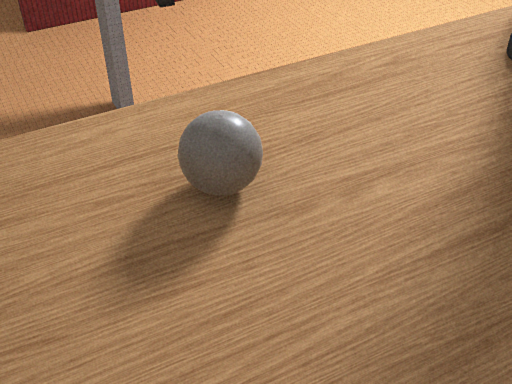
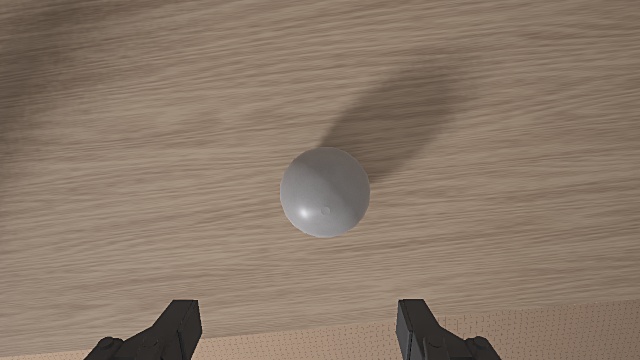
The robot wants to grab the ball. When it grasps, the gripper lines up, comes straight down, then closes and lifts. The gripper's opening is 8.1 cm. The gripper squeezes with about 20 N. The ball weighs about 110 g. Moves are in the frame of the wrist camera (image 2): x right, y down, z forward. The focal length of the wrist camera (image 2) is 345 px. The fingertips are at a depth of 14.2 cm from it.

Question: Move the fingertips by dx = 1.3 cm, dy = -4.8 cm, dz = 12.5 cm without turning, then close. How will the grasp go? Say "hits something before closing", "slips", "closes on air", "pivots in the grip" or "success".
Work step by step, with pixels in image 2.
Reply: Open fingertips: (272, 190) and (376, 190)
Their height above the table: 3.4 cm
Way in: clear.
The fingers overlap it by 3.6 cm from their tips.
Width at the pads: 6.9 cm
Once gripped, the pads press on it head-on.
Weight: about 110 g
Center of mass: (325, 192), 0.1 cm horizontally from the middle of where it's gripped
The pads can hold that.
Answer: success
